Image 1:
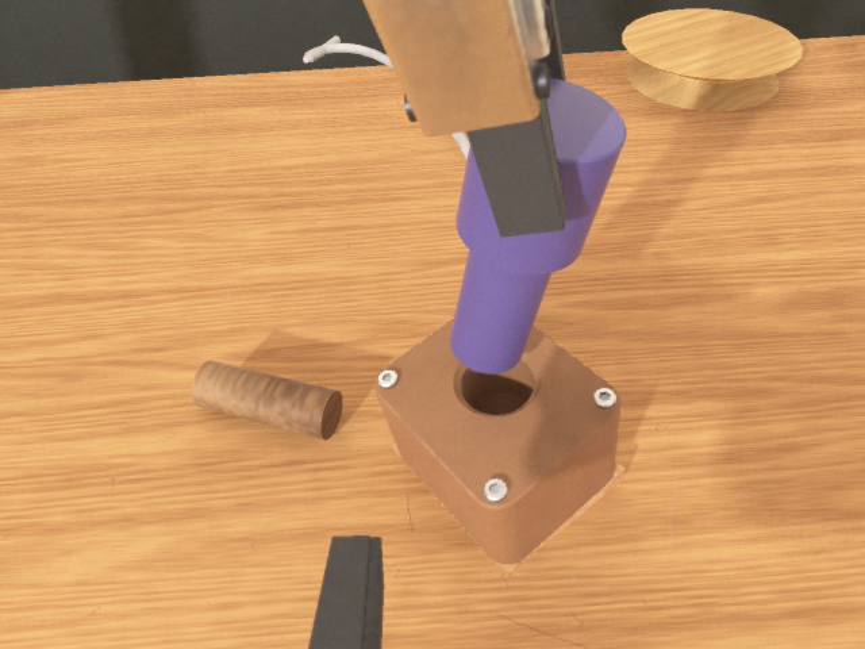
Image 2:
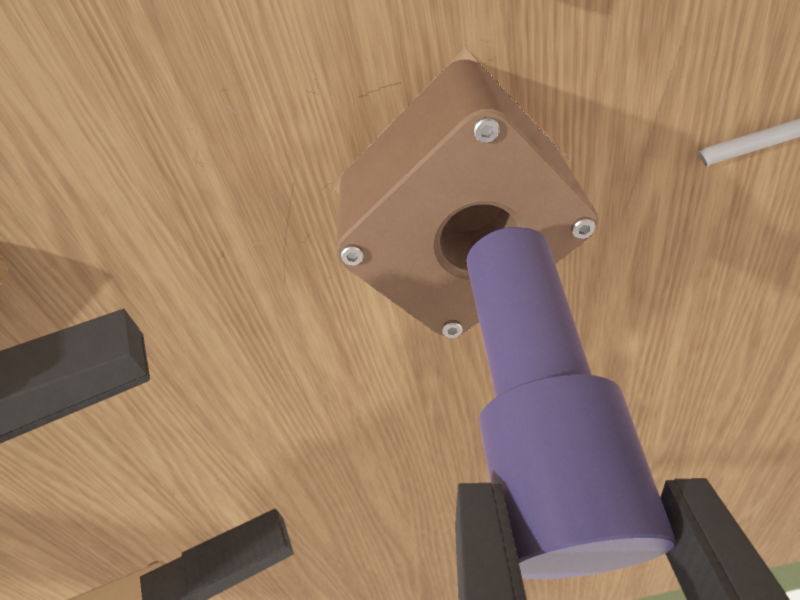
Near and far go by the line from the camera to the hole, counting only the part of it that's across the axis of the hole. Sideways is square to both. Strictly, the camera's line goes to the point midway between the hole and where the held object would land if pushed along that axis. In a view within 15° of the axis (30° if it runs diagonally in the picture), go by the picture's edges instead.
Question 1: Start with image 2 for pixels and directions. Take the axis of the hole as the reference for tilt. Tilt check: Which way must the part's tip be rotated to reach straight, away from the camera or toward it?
The tip must be rotated 16° away from the camera.

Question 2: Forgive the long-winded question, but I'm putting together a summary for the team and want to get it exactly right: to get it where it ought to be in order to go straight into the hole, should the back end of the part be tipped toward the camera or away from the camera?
Toward

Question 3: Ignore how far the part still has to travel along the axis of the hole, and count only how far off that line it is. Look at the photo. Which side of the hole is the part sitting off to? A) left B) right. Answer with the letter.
B

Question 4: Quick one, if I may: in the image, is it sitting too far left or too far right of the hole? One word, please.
right

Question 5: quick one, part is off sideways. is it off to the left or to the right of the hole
to the right

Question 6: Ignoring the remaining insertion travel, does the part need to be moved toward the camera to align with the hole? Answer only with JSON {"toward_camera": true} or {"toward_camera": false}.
{"toward_camera": false}
